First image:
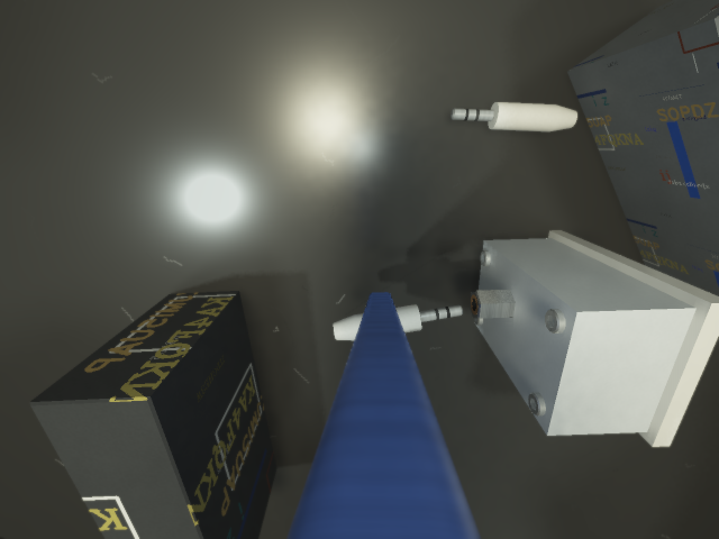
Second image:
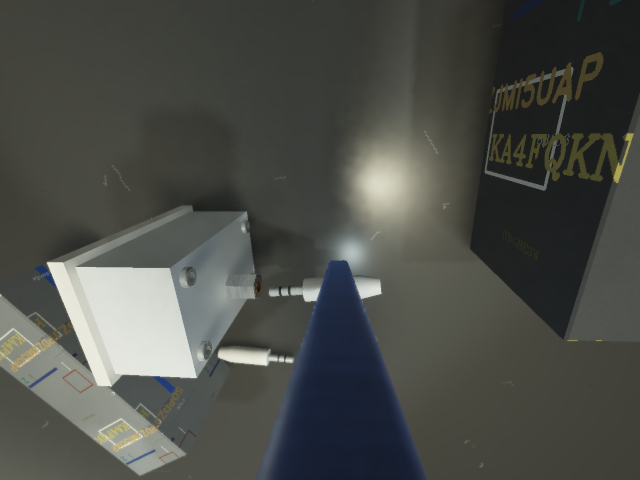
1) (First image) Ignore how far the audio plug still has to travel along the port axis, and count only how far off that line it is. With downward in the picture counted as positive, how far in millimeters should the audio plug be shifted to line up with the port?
-1.5 mm
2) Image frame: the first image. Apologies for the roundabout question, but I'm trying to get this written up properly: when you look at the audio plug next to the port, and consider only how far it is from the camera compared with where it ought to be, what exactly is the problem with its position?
It's too close to the camera
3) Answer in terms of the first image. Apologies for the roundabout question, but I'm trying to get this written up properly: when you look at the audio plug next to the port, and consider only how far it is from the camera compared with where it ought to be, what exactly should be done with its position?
Move it farther from the camera
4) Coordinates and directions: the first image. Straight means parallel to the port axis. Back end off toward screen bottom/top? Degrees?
Toward screen bottom, 8°
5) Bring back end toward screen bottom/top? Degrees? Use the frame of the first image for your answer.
Toward screen top, 8°
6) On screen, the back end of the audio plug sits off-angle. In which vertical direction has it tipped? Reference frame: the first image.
Down
